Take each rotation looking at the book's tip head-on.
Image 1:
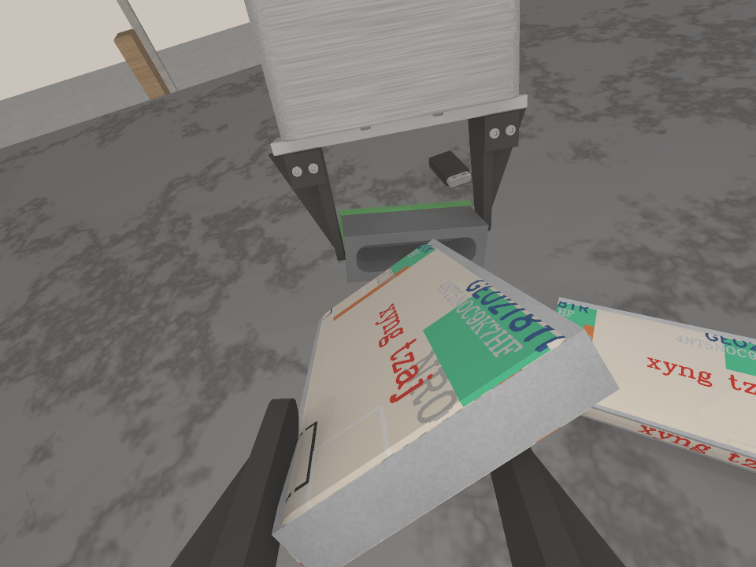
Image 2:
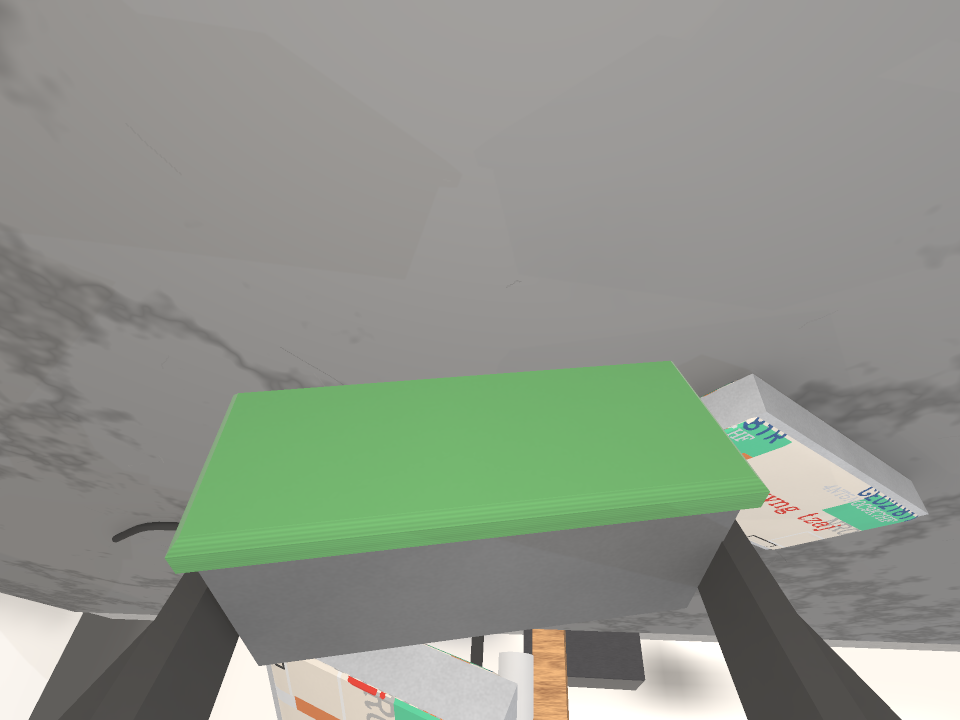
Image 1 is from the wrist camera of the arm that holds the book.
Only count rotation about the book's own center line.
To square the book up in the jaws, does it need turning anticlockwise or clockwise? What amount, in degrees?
Anticlockwise, 33 degrees

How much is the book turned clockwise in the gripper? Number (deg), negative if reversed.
33

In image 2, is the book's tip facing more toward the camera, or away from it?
Toward
